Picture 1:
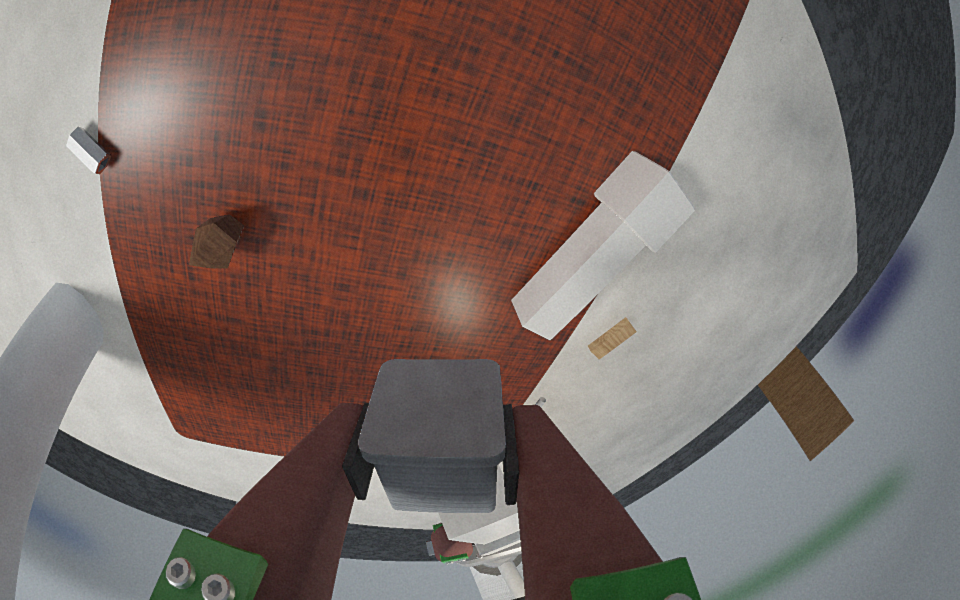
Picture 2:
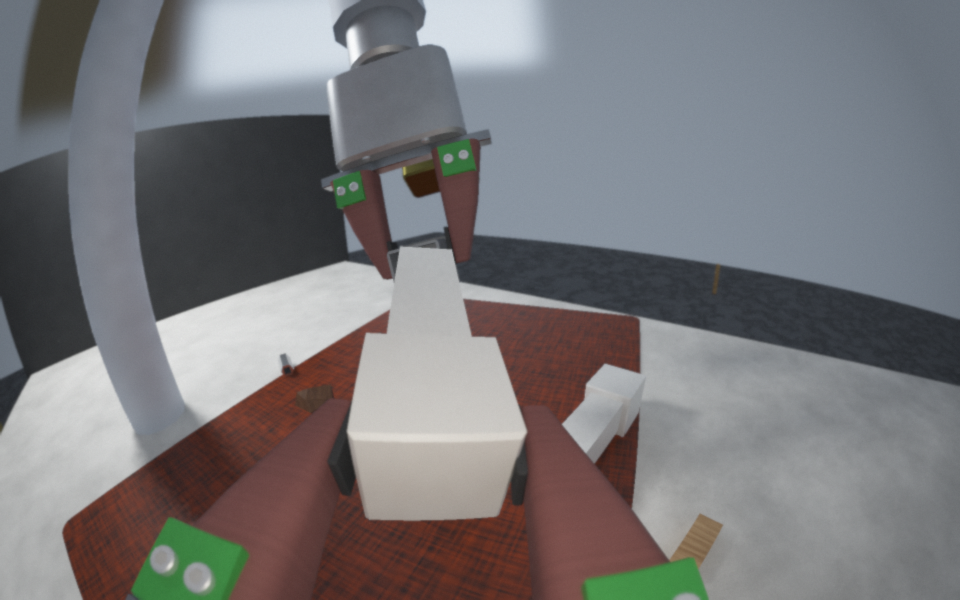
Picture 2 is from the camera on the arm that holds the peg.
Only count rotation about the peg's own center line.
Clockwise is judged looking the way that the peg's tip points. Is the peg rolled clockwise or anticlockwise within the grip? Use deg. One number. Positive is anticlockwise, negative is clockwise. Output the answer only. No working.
-6.9

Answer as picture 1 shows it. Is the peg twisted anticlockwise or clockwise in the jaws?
Anticlockwise

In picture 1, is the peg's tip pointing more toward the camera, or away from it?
Toward

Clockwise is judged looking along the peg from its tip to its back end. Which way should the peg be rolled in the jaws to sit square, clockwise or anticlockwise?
Clockwise
